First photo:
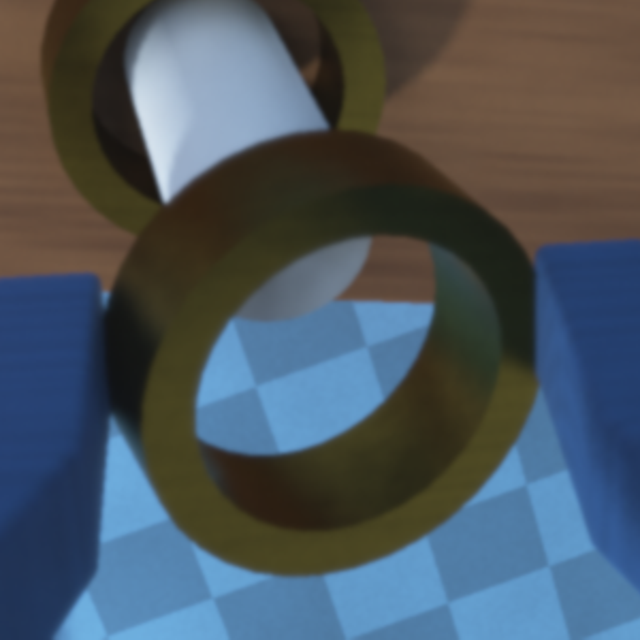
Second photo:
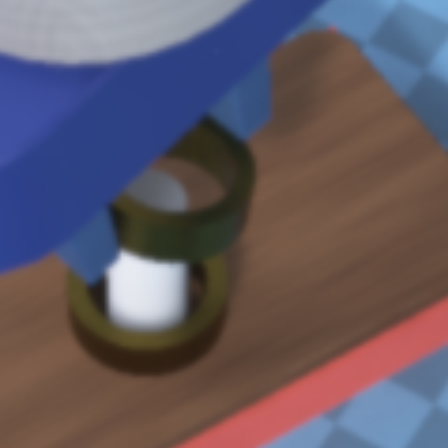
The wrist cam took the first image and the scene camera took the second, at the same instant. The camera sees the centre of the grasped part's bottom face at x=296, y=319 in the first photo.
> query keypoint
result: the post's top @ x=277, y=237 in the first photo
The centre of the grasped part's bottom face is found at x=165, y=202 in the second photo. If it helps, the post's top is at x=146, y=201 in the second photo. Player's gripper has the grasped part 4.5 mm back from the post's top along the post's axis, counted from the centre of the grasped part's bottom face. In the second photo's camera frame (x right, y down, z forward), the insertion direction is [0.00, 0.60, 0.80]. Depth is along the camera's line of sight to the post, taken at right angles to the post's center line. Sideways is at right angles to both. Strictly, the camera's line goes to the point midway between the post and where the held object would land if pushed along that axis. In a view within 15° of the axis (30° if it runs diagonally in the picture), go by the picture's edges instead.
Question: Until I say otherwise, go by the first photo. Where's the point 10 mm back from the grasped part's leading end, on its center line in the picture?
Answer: x=348, y=382
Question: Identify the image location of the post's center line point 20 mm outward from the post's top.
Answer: x=334, y=373
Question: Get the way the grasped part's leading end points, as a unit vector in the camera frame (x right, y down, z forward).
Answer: [-0.35, -0.34, 0.87]
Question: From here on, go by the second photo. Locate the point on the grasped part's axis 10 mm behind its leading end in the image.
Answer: x=171, y=167
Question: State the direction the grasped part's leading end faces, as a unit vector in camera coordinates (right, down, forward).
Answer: [-0.12, 0.71, 0.70]
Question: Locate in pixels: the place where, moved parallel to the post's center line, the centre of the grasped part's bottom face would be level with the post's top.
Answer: x=165, y=215
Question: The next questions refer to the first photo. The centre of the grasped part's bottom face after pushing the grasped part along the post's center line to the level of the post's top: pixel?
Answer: x=284, y=290
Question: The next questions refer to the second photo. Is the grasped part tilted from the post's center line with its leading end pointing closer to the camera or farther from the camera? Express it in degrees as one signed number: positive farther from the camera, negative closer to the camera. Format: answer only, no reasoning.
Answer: -8
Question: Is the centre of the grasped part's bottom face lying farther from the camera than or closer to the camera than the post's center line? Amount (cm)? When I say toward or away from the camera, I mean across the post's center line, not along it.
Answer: closer, 0.34 cm
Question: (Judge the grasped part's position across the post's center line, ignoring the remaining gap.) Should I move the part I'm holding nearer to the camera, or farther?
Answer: I should move it farther.
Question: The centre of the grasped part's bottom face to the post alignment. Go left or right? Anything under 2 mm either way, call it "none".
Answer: left
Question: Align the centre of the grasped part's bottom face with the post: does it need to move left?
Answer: yes
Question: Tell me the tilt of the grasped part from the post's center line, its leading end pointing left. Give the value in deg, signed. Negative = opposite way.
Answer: 7
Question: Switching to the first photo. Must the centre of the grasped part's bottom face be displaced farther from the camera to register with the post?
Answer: no
